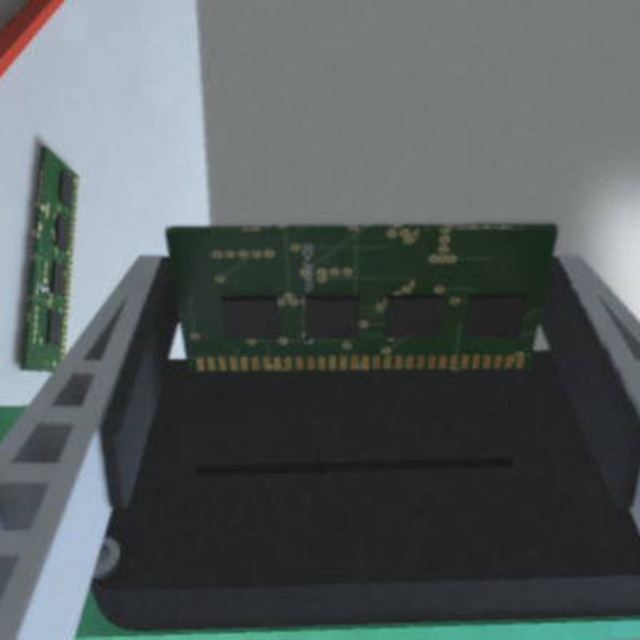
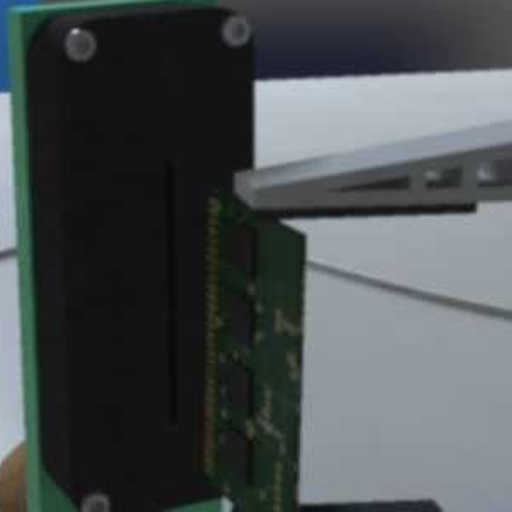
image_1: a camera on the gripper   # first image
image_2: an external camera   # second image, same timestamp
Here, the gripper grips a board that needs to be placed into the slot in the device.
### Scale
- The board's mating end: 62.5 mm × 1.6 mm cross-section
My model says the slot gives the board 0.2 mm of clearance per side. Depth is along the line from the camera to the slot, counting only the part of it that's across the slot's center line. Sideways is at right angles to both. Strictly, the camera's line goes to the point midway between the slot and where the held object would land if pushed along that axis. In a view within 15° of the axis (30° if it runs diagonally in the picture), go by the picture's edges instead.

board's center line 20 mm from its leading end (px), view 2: (258, 372)
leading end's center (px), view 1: (358, 367)
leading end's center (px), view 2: (209, 336)
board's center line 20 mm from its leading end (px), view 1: (359, 290)
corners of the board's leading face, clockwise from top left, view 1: (194, 364), (521, 362), (523, 369), (193, 371)
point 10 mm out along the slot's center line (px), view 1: (357, 438)
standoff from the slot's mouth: 25.6 mm
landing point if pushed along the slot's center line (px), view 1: (355, 443)
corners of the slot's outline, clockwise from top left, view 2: (164, 165), (173, 164), (177, 421), (170, 423)
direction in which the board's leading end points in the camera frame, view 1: [0.01, 0.82, 0.57]
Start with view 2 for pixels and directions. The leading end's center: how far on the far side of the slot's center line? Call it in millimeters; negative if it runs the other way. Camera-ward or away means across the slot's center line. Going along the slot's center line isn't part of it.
-4.0
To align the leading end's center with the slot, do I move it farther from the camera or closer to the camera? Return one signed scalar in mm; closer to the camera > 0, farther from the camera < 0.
-4.0
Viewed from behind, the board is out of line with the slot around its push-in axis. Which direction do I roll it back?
Counterclockwise
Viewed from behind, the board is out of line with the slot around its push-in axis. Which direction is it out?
Clockwise
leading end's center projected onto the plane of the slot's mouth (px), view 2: (152, 298)
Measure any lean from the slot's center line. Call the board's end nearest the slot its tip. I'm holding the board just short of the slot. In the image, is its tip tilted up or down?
Up
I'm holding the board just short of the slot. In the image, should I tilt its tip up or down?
Down
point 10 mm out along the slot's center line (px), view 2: (193, 309)
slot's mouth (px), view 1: (356, 466)
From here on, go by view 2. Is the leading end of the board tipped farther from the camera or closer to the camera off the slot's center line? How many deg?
2.1 deg farther
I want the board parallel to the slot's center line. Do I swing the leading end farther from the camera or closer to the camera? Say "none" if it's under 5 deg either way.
none
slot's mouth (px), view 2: (171, 296)
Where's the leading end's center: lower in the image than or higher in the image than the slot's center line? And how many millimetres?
2.8 mm lower
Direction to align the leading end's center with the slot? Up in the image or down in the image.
up
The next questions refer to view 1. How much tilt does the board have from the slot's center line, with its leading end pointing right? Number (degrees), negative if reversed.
+0.6
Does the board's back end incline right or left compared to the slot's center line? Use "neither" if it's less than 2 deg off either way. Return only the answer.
neither
